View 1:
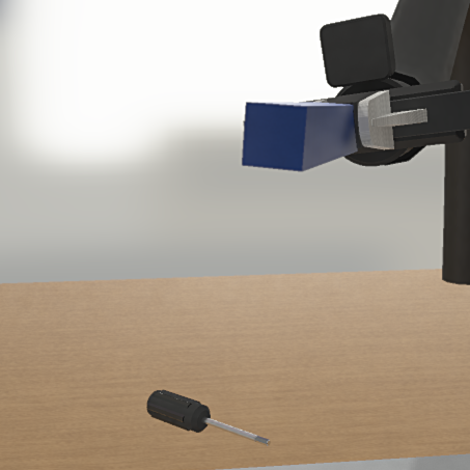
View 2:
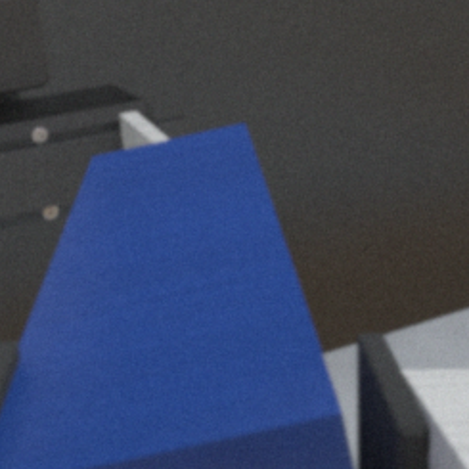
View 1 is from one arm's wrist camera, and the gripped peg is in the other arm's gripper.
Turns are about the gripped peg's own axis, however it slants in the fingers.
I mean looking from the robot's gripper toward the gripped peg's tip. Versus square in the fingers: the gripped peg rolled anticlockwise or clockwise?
Anticlockwise

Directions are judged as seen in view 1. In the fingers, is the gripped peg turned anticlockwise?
No

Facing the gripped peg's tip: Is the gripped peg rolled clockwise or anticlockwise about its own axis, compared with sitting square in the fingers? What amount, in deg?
12° clockwise

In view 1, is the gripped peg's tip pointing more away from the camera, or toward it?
Toward
